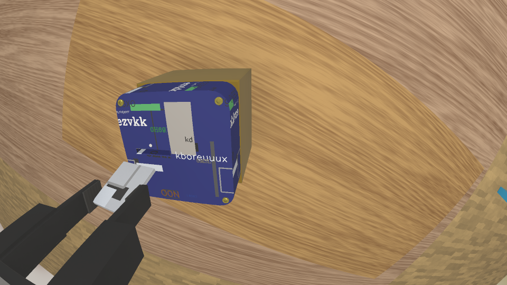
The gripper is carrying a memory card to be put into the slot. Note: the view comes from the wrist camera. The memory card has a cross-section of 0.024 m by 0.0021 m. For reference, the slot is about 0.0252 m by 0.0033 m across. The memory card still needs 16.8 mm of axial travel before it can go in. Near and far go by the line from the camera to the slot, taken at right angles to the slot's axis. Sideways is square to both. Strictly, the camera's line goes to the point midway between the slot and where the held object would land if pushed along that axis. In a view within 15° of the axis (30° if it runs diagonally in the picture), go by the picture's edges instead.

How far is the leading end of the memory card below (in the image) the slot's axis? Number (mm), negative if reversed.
0.1
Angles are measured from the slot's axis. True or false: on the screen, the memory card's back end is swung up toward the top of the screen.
False
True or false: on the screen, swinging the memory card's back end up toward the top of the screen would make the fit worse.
False
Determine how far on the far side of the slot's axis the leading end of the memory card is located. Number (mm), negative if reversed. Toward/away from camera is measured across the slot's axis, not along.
-0.1
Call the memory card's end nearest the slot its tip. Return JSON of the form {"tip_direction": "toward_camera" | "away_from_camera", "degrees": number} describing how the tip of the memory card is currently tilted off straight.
{"tip_direction": "toward_camera", "degrees": 15.3}
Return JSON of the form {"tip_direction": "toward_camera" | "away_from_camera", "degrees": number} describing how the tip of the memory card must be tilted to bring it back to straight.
{"tip_direction": "away_from_camera", "degrees": 15.3}
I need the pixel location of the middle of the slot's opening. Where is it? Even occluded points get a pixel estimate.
(152, 152)
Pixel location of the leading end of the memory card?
(139, 165)
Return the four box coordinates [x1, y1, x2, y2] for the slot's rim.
[135, 148, 170, 155]
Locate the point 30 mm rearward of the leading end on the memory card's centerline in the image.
(109, 206)
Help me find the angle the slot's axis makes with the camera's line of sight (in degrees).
41.8 degrees
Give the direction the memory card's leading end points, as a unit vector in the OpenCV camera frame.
[0.25, -0.63, 0.74]
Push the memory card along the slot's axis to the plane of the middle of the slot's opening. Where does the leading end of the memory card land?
(152, 152)
